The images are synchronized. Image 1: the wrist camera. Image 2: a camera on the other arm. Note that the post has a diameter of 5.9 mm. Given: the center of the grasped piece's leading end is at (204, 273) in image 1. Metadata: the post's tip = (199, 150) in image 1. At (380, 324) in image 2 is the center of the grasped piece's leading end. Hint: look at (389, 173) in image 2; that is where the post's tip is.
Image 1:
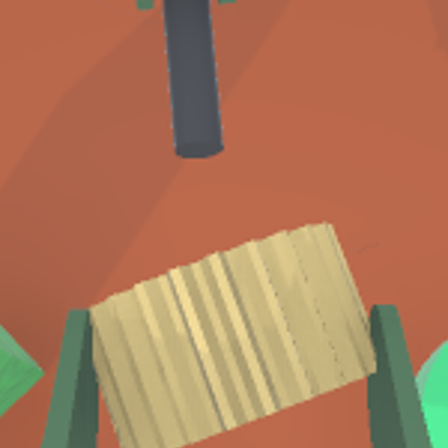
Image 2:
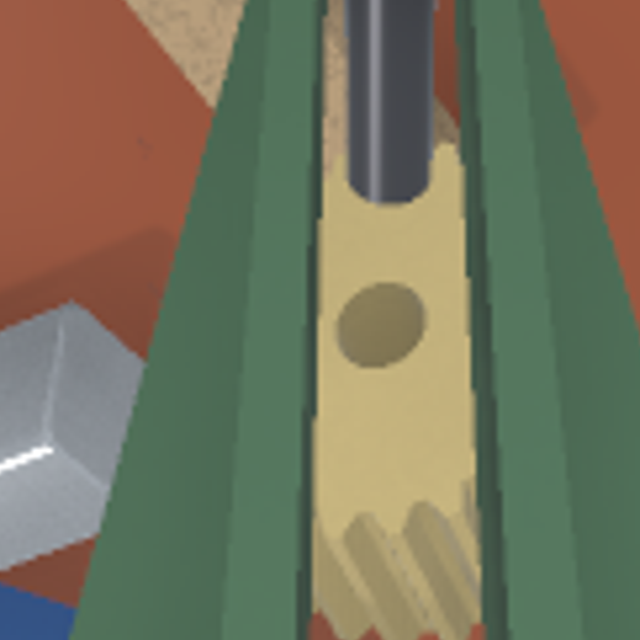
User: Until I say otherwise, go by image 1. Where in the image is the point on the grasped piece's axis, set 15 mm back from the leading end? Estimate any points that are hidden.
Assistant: (250, 396)
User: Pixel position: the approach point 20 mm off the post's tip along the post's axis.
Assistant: (213, 313)
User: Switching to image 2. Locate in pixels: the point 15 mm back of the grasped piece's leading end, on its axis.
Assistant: (432, 432)
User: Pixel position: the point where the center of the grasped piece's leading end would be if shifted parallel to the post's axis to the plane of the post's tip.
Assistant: (381, 171)
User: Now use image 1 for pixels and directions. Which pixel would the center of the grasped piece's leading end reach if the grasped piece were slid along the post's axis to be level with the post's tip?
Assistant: (194, 151)
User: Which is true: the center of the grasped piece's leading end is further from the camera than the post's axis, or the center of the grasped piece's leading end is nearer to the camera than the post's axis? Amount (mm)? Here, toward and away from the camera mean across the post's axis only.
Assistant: 0 mm
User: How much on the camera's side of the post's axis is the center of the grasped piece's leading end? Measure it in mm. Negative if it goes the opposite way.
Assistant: 0
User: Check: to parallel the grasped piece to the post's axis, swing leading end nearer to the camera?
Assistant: No
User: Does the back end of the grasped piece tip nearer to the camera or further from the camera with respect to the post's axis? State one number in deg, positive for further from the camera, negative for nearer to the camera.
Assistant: 9
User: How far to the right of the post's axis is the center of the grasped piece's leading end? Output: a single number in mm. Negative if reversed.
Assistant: -1
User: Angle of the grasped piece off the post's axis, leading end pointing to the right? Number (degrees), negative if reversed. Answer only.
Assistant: -15
